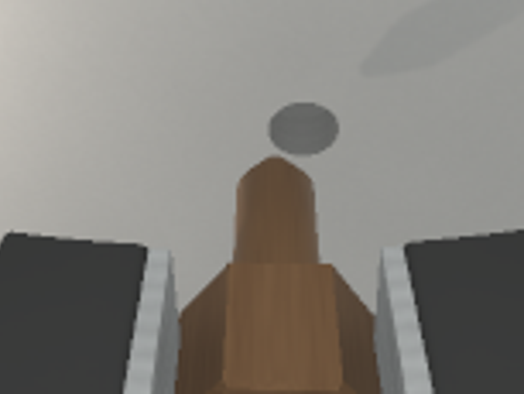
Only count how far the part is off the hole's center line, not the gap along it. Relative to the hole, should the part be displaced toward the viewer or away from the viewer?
Away from the viewer

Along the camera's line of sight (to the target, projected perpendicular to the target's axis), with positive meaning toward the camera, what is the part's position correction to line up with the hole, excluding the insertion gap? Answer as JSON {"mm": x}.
{"mm": -1.6}

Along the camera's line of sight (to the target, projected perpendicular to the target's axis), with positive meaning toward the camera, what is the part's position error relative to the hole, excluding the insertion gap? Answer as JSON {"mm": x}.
{"mm": 1.6}

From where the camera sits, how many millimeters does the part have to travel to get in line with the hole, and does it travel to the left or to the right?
2.9 mm, to the right
